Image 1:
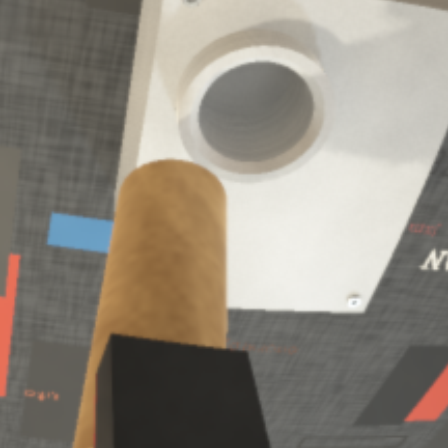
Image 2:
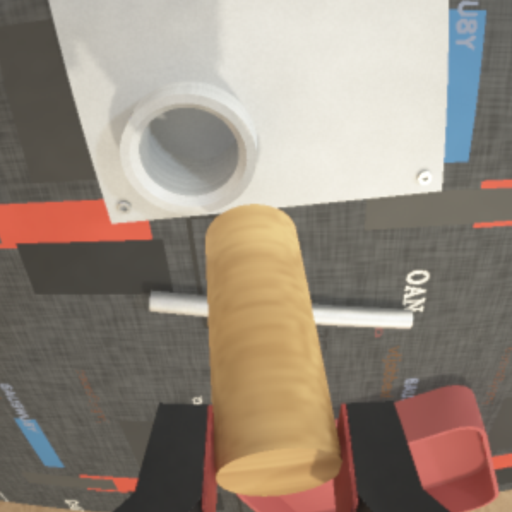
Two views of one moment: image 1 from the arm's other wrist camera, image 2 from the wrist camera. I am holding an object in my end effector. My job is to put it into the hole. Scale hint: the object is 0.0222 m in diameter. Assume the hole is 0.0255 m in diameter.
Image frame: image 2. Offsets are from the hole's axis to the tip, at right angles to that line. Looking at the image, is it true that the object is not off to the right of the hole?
No

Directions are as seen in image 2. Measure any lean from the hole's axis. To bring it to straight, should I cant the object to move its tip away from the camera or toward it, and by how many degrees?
Tip away from the camera, 5°

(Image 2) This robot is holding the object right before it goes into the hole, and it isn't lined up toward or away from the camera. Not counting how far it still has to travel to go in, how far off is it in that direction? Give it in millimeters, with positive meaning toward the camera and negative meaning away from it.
-13.4 mm

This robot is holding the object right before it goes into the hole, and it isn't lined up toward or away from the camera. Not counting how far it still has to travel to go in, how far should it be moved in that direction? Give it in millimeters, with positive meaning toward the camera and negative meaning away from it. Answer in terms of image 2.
+13.4 mm

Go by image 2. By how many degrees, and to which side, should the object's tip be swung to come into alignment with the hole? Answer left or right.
6 degrees, right

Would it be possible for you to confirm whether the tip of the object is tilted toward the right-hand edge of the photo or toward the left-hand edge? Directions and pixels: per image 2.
It is tilted toward the left-hand edge.

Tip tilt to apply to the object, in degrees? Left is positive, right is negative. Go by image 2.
-6°
